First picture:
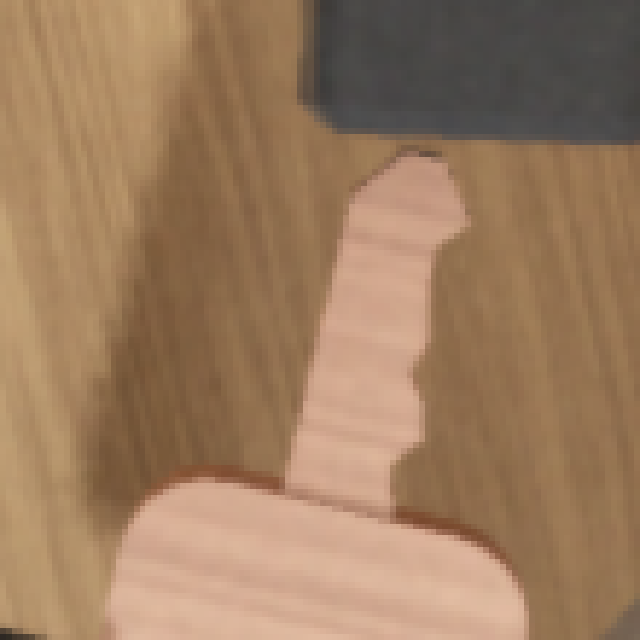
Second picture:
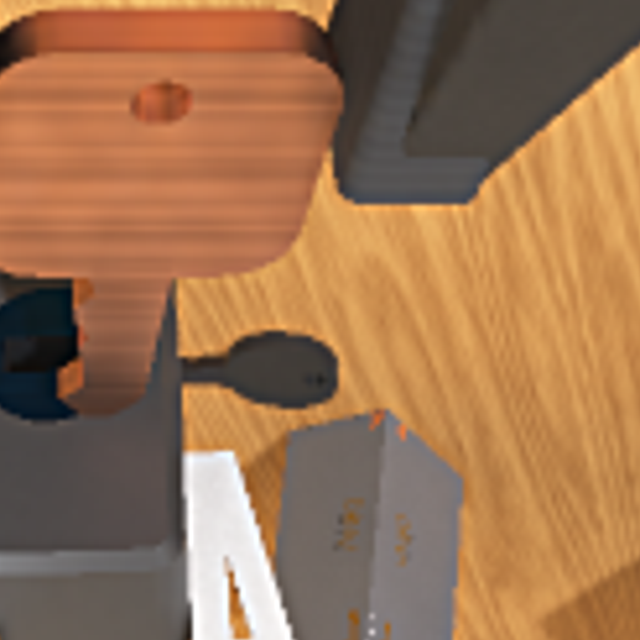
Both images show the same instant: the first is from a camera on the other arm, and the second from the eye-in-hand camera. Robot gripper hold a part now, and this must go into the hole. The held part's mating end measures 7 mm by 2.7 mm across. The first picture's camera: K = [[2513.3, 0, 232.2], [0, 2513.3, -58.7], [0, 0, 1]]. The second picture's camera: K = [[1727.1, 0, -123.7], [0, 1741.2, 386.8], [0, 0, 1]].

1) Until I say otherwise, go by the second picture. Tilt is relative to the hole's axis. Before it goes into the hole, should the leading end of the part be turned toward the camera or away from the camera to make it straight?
away

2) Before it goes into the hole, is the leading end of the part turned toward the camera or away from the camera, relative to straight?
toward

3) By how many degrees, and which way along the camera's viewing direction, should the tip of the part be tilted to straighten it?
4.6° away from the camera

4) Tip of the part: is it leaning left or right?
Left.

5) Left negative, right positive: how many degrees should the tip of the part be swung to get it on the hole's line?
11.3°

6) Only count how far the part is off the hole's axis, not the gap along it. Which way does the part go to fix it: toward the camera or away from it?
Away from the camera, 6.2 mm.

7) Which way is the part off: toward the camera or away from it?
Toward the camera, 6.2 mm.

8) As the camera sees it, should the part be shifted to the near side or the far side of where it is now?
the far side

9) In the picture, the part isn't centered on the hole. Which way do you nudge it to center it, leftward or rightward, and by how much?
Leftward, 3.1 mm
